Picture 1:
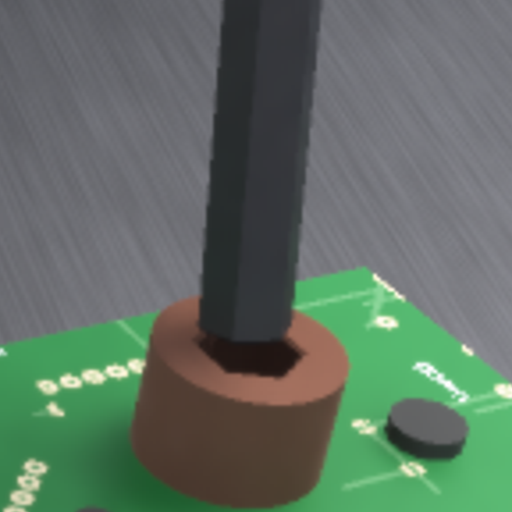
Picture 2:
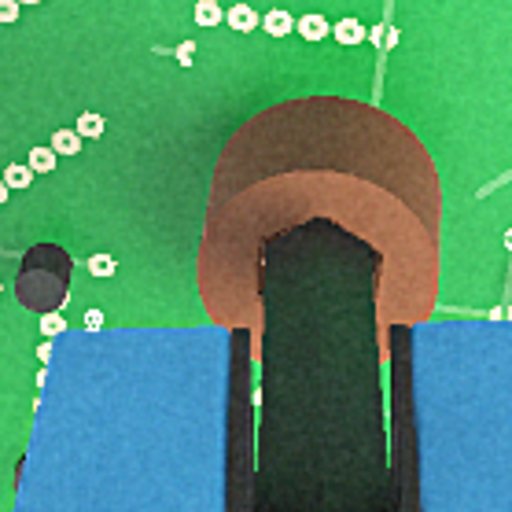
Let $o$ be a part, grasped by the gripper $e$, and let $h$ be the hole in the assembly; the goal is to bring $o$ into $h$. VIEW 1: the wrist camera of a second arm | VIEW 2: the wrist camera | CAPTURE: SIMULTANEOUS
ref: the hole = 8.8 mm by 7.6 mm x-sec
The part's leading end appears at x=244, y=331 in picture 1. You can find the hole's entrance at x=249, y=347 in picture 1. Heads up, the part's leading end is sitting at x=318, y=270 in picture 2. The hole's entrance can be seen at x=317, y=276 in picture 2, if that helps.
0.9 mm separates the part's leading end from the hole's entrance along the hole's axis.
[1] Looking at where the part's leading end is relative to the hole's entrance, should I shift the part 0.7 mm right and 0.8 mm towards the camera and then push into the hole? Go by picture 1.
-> No. Swing the part's tail end 8° right and 11° towards the camera, pivoting on its tip. Turn it 8° clockwise, as seen from its tail end. Then make that move, and push it straight in.
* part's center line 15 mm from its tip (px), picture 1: x=259, y=156
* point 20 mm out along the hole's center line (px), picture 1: x=300, y=134
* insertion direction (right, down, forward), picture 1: [-0.08, 0.84, 0.54]
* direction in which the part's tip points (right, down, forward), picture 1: [0.00, 0.94, 0.34]
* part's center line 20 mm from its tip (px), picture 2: x=320, y=376
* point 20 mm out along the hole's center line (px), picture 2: x=298, y=450
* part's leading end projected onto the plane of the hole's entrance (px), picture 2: x=319, y=263
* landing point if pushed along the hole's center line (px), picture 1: x=242, y=340
